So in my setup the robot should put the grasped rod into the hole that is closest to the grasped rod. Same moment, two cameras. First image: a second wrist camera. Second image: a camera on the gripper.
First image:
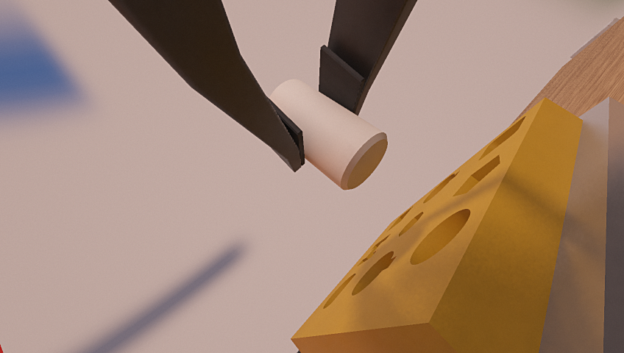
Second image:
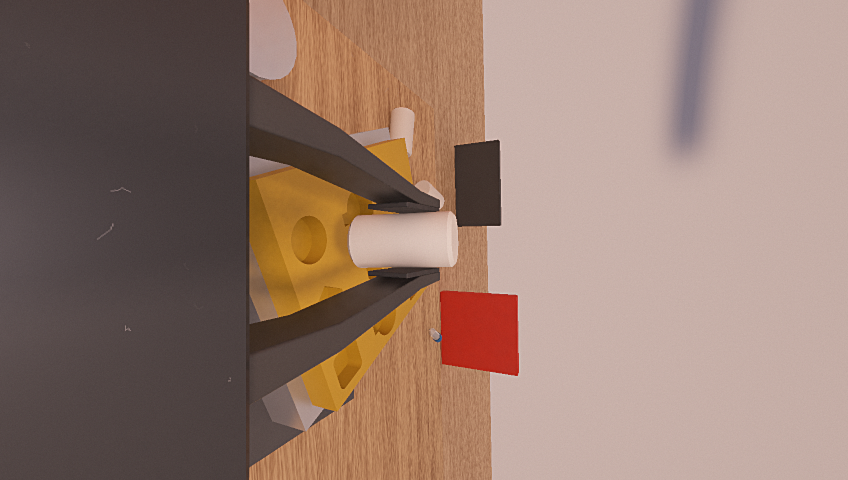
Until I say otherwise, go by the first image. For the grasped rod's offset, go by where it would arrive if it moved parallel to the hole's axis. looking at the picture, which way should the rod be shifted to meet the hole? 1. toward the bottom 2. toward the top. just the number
1
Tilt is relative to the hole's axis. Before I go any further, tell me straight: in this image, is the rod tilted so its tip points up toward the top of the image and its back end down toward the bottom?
Yes
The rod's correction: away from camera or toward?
Away from the camera.
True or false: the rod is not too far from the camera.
True
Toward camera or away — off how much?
3 mm toward the camera.
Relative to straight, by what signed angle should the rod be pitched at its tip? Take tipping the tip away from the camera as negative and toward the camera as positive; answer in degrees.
-10°
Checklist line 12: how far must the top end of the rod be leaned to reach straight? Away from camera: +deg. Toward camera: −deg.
-10°
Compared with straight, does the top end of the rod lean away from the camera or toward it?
away
